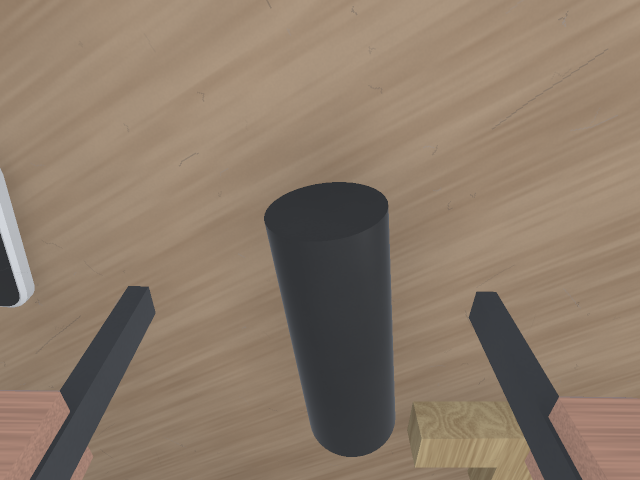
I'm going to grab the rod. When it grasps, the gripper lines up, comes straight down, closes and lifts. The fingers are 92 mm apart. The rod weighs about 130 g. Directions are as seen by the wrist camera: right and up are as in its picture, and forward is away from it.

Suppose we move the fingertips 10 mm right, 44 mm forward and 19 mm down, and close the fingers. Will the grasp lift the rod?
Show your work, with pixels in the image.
Open fingertips: [226, 328] and [455, 331]
Their height above the table: 19 mm
Way in: clear.
The fingers overlap it by 21 mm from their tips.
Width at the pads: 41 mm
Once gripped, the pads press on it about 10° from head-on.
Weight: about 130 g
Center of mass: [341, 330], 1 mm horizontally from the middle of where it's gripped
The pads can hold that.
Answer: Yes.
